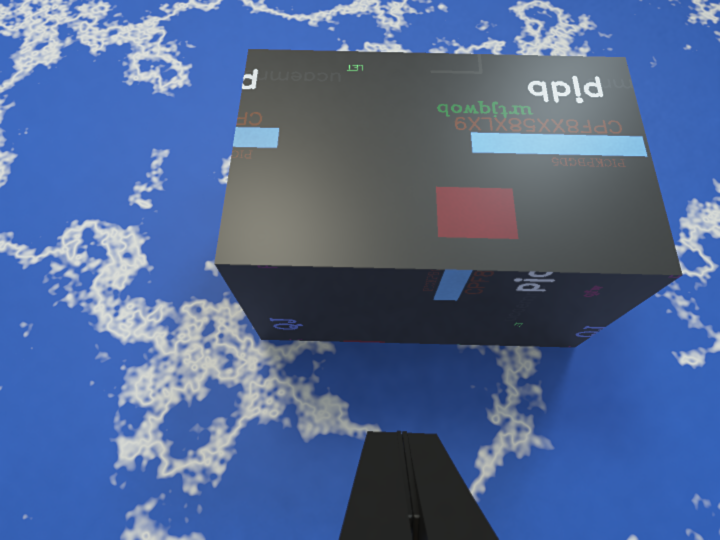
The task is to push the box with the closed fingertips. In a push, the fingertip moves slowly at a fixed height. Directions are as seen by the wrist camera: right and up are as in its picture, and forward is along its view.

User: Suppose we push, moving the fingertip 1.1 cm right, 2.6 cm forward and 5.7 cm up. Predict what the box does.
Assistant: It slides along with almost no turn.

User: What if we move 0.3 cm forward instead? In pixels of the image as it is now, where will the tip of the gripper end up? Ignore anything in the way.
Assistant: (399, 442)

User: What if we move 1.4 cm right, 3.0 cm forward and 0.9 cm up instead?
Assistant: (441, 381)
